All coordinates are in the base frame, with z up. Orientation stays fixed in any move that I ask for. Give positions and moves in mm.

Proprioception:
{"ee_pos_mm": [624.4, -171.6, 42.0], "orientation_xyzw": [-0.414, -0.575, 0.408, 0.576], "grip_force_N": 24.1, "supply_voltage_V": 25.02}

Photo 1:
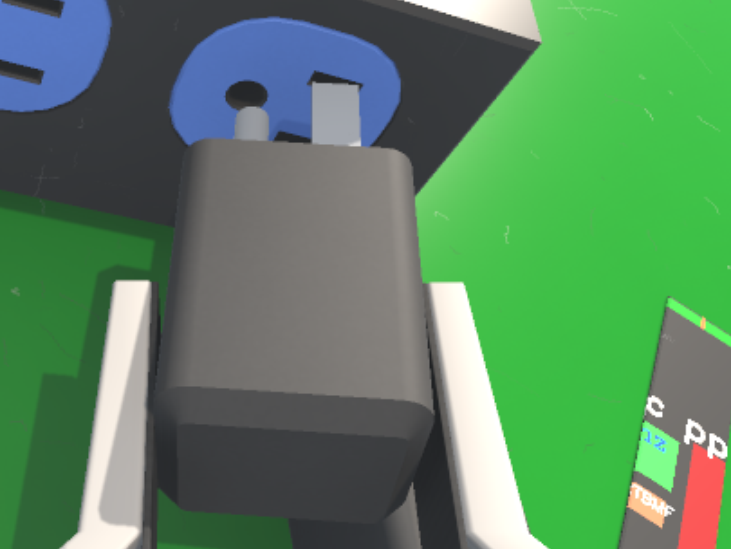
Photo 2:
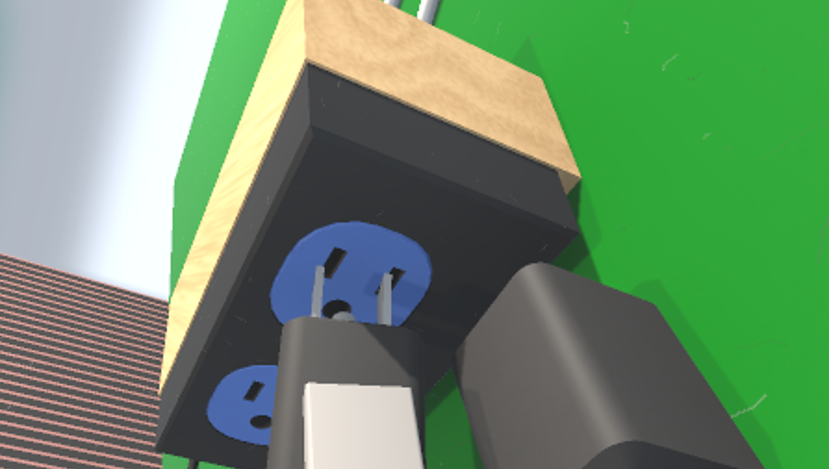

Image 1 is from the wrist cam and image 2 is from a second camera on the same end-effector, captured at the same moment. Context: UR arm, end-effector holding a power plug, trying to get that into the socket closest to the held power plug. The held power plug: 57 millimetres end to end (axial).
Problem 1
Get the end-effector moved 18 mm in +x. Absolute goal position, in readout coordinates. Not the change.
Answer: [642.4, -171.6, 42.0]
